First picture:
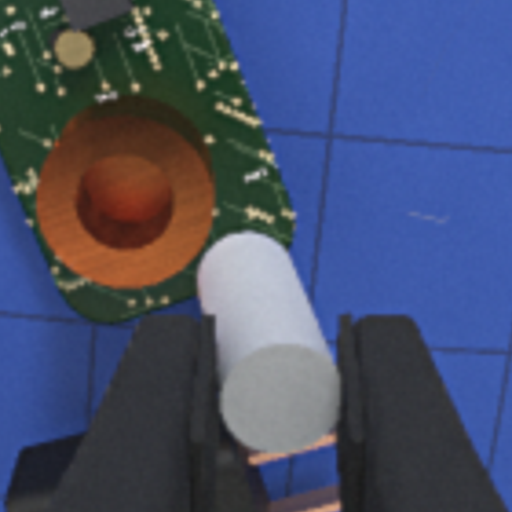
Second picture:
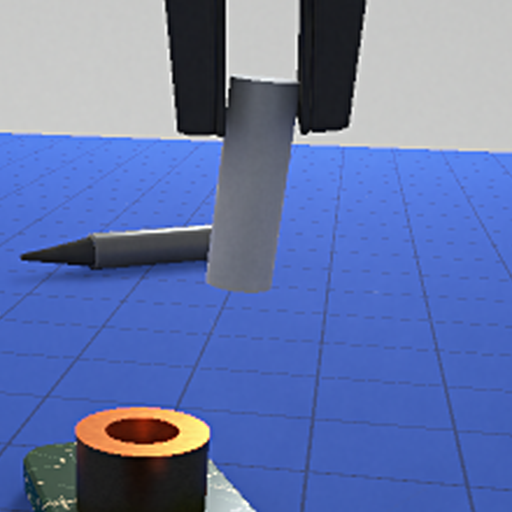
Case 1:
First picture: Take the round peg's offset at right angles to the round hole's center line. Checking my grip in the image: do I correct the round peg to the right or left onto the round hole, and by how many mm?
Left, 17 mm
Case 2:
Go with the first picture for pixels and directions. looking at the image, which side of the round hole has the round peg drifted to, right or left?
right
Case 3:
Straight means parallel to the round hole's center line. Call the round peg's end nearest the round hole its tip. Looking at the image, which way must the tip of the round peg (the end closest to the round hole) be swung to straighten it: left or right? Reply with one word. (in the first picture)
right
